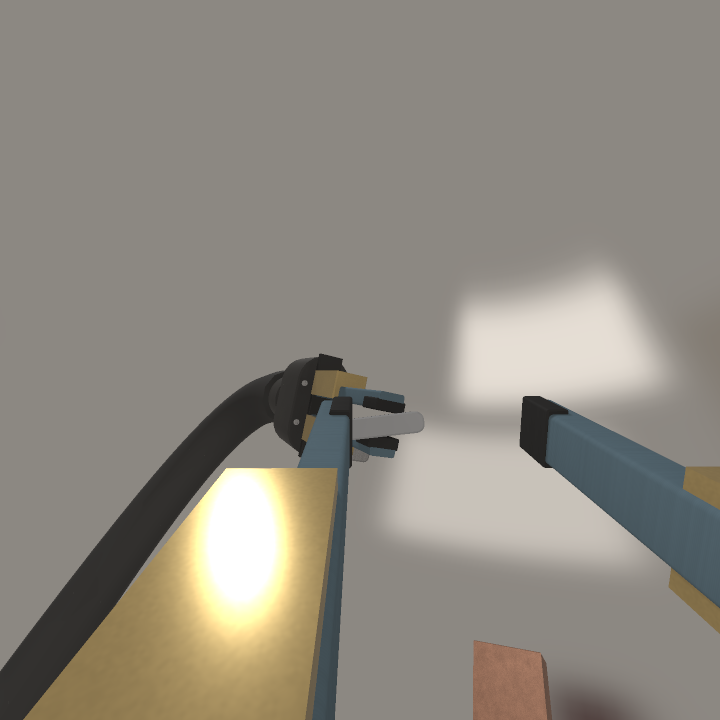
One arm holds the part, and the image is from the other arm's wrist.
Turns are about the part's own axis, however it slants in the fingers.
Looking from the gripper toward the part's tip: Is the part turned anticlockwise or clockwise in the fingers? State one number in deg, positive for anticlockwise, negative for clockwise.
-18

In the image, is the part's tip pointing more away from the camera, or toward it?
toward

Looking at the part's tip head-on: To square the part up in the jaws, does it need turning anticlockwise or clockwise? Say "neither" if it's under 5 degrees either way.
clockwise
